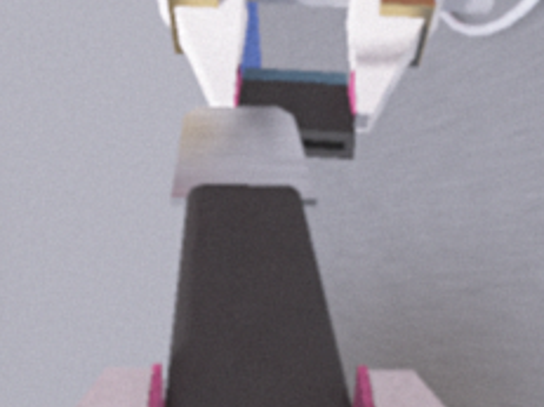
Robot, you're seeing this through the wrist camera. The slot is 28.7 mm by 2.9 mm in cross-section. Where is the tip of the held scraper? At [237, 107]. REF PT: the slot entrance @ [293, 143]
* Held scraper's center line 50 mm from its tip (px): [243, 194]
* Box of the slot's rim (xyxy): [241, 135, 345, 151]
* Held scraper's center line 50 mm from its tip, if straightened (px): [214, 222]
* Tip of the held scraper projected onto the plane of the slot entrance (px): [240, 92]
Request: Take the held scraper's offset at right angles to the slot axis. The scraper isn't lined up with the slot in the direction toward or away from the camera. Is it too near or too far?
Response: Too near
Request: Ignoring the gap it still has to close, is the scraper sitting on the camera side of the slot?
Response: Yes
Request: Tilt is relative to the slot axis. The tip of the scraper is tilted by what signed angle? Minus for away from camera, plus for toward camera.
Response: -7°
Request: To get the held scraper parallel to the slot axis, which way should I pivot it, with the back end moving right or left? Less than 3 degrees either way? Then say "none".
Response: Left
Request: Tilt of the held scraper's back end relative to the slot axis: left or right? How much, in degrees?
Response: Right, 6 degrees
